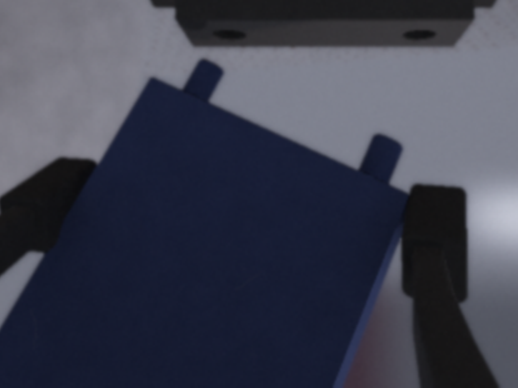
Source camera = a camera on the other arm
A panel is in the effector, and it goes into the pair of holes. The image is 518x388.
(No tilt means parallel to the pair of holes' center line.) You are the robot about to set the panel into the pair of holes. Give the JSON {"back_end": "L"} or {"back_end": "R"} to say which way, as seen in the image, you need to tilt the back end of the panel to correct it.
{"back_end": "R"}

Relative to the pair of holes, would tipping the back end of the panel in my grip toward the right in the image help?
Yes

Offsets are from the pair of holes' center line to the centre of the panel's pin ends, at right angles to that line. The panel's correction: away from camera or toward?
Away from the camera.

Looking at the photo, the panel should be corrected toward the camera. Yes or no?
No

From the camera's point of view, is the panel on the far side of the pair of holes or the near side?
The near side

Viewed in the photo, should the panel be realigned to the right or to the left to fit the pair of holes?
Right

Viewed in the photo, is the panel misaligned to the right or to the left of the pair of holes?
Left
